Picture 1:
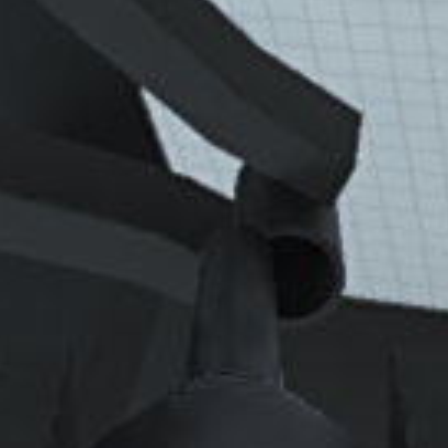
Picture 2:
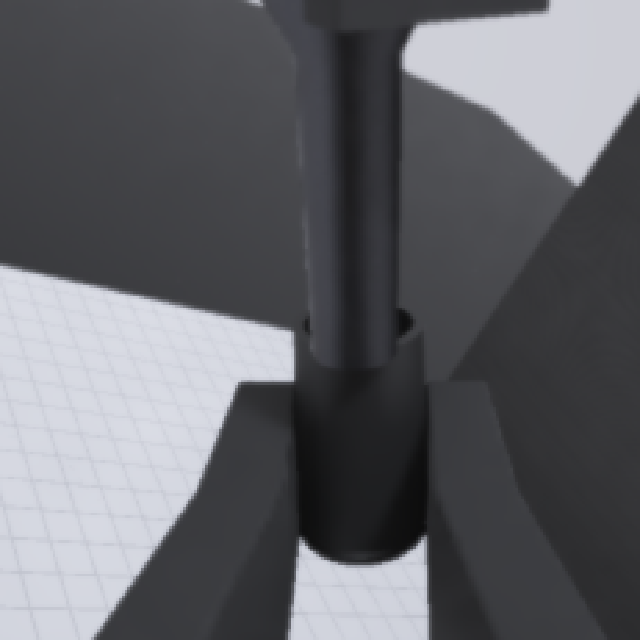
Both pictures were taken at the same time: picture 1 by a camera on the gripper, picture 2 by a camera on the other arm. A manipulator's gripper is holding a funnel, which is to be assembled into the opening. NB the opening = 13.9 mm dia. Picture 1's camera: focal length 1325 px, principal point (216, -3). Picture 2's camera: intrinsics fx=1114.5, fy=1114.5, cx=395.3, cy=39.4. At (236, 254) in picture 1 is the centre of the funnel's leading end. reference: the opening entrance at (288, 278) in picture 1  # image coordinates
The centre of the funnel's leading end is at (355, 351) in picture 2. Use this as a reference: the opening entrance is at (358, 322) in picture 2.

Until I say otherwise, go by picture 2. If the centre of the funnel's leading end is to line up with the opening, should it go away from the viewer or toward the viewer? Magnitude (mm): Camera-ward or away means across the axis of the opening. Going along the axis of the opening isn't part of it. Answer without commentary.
away, 8.4 mm
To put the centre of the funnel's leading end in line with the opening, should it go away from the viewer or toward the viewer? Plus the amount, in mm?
away, 8.4 mm
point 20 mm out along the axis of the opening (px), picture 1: (292, 359)
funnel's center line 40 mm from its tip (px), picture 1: (232, 433)
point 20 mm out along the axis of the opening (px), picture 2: (355, 168)
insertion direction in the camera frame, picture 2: [0.02, 0.99, 0.16]
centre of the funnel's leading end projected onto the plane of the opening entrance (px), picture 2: (355, 352)
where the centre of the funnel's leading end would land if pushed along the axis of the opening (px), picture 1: (236, 253)
